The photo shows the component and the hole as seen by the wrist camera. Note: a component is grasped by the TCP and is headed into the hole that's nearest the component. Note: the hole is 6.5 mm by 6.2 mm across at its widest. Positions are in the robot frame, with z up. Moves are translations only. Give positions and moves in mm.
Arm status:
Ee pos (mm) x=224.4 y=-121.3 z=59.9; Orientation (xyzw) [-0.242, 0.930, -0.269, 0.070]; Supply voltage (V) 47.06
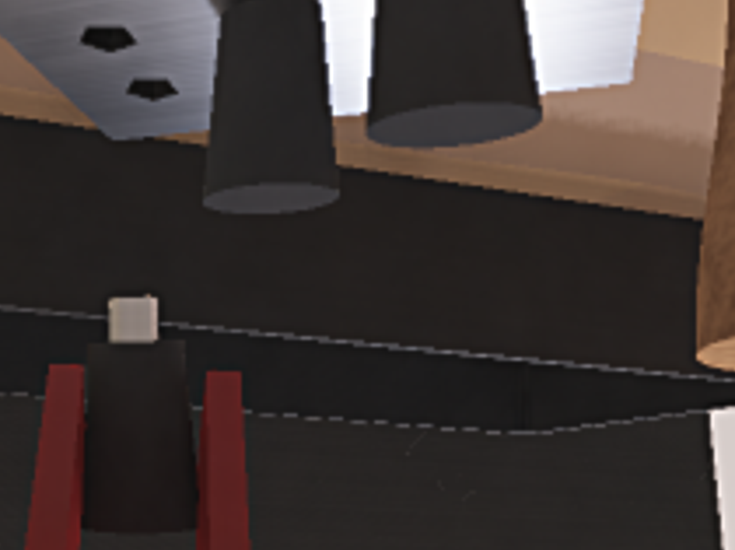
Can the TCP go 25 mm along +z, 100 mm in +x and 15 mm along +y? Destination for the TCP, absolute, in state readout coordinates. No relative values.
x=324.4 y=-106.3 z=84.9

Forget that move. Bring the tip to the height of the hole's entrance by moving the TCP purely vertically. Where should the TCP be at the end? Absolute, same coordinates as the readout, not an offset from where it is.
x=224.4 y=-121.3 z=31.6

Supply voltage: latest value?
47.06 V
